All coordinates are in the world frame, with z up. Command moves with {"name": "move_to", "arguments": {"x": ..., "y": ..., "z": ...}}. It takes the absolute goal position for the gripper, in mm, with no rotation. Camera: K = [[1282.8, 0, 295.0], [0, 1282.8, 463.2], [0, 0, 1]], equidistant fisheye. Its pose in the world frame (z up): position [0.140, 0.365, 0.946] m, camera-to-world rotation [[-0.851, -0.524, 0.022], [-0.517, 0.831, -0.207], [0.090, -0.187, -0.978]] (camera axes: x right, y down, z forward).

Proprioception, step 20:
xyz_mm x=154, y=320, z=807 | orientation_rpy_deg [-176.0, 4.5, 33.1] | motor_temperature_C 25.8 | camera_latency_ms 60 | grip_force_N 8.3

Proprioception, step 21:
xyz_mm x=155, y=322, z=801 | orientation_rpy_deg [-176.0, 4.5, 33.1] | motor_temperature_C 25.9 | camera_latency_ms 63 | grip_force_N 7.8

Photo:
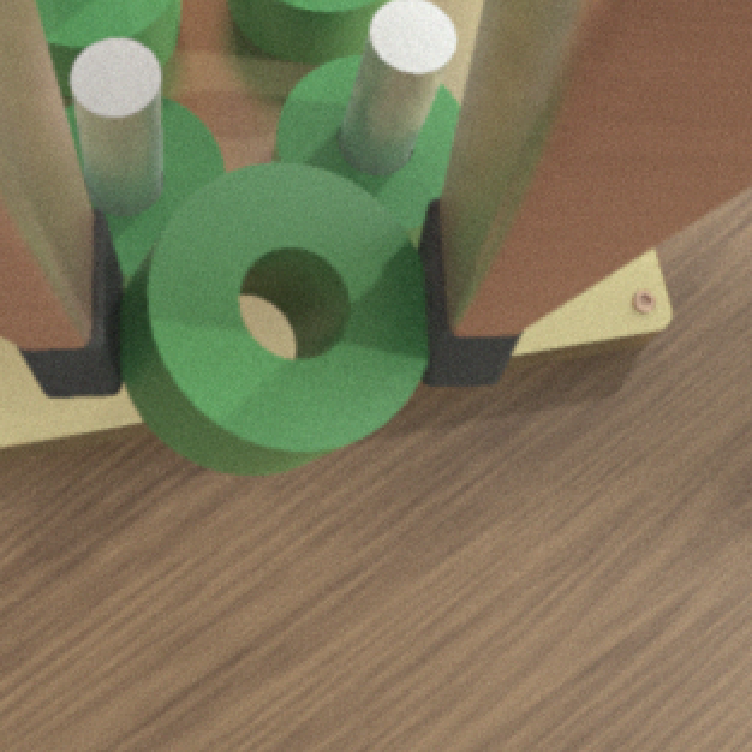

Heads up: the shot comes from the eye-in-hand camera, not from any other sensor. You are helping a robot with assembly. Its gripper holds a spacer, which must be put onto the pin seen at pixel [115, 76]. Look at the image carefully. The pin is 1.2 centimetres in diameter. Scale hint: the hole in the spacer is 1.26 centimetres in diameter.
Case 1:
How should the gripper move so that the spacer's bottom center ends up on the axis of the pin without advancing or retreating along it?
{"name": "move_to", "arguments": {"x": 190, "y": 299, "z": 801}}
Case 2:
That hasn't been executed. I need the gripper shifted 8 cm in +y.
{"name": "move_to", "arguments": {"x": 155, "y": 402, "z": 801}}
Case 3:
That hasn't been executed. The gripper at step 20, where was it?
x=154, y=320, z=807
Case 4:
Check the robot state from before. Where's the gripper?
x=155, y=322, z=801
